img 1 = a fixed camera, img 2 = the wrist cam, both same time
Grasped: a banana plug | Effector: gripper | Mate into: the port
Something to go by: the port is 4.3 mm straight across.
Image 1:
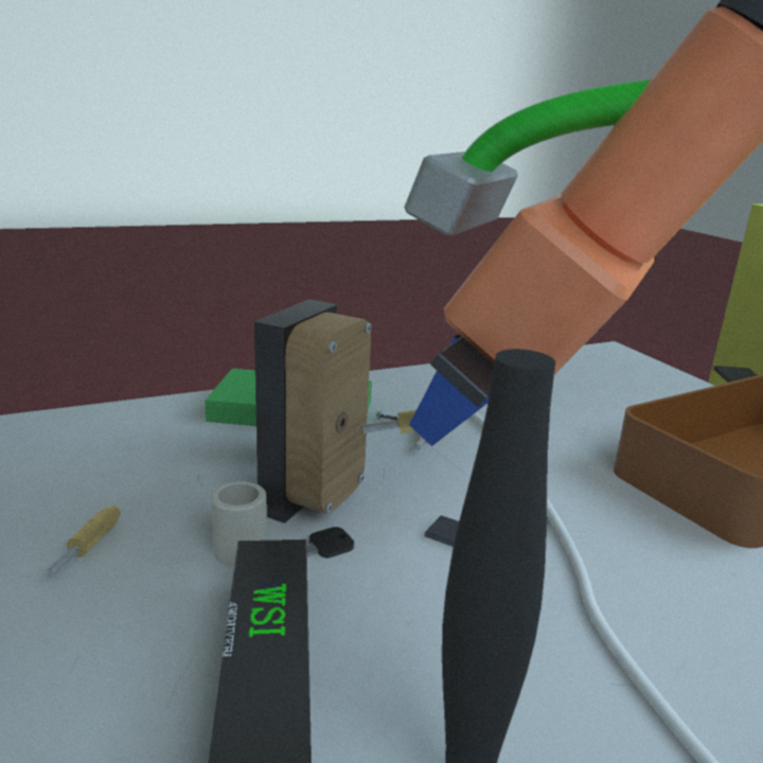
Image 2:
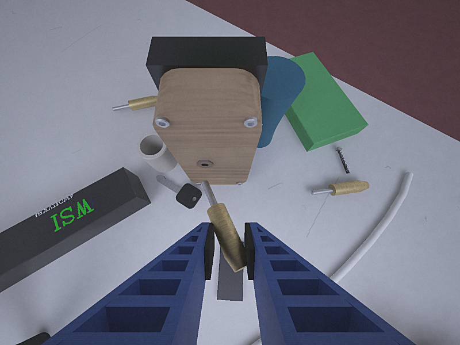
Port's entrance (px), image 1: (342, 422)
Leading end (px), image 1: (362, 429)
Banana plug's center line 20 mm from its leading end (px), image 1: (403, 422)
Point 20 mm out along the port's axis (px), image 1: (380, 432)
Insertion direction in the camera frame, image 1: [-0.89, -0.21, 0.40]
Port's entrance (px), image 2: (204, 164)
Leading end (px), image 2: (204, 182)
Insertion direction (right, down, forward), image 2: [0.00, -0.94, 0.34]
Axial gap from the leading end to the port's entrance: 10 mm
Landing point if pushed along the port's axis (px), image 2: (205, 165)
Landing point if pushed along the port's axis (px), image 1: (342, 424)

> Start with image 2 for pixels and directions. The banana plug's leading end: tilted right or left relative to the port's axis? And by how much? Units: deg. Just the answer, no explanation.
Left, 21°

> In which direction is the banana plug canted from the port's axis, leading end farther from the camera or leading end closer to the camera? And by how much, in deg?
Farther, 19°

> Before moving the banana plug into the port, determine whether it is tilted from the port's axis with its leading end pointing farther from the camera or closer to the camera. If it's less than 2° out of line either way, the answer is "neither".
Farther

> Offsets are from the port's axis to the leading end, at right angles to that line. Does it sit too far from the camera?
Yes.

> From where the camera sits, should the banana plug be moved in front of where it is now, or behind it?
in front

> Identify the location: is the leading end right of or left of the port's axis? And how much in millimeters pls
0 mm

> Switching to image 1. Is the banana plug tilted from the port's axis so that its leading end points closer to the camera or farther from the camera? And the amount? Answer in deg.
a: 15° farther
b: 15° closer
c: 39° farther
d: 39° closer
b

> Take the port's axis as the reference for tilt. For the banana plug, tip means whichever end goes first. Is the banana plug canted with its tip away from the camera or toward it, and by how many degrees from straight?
Tip toward the camera, 15°
